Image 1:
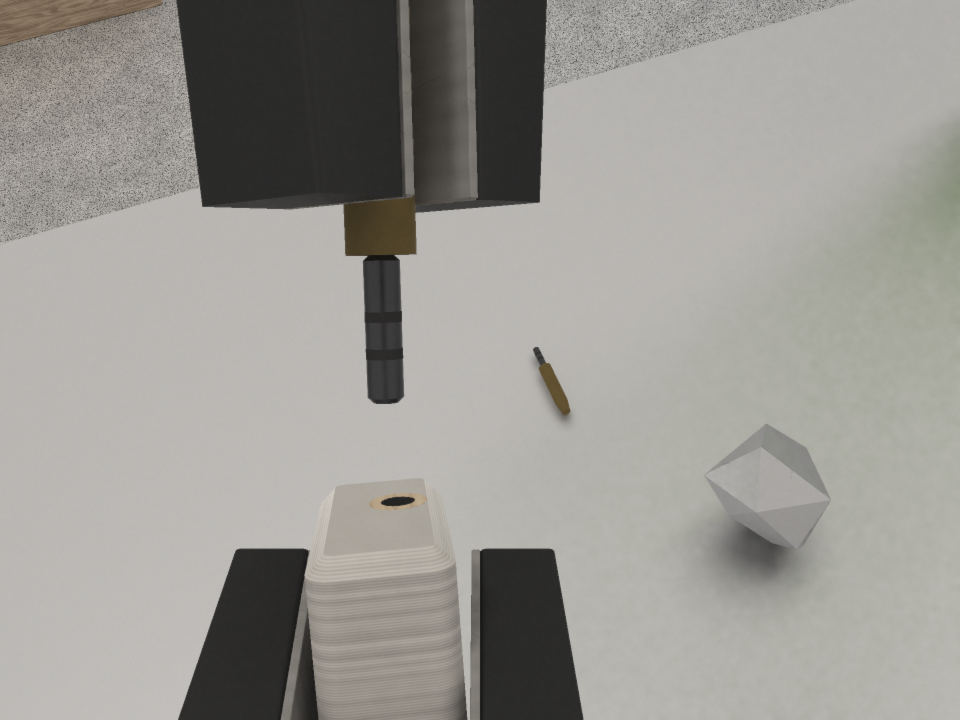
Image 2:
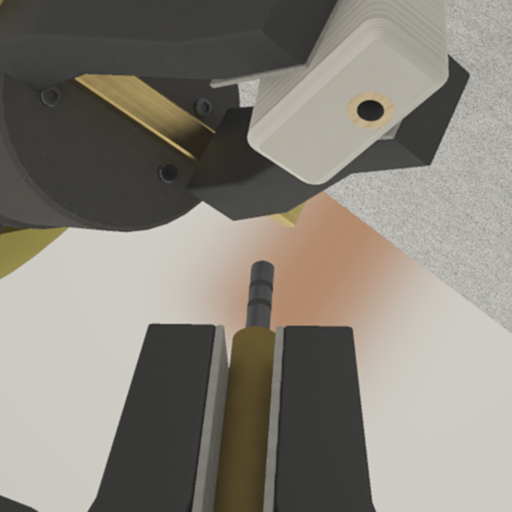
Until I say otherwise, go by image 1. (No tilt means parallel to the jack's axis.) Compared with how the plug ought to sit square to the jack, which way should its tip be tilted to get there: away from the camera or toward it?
Away from the camera

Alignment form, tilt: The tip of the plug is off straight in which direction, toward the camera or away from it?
The tip is off straight by 2.2° toward the camera.

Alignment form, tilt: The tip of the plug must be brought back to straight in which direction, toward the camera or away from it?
The tip must be brought back 2.2° away from the camera.

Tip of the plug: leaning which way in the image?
Left

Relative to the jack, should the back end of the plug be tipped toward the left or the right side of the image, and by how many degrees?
Toward the left side, 2.7 degrees

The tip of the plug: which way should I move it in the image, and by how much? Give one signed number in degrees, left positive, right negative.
-2.7°

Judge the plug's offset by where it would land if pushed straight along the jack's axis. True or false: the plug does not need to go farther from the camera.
False

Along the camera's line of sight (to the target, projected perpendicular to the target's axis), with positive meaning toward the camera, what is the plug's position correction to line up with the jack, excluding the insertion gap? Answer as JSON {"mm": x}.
{"mm": -22.9}

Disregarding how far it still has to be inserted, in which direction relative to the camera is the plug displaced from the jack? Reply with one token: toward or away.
toward
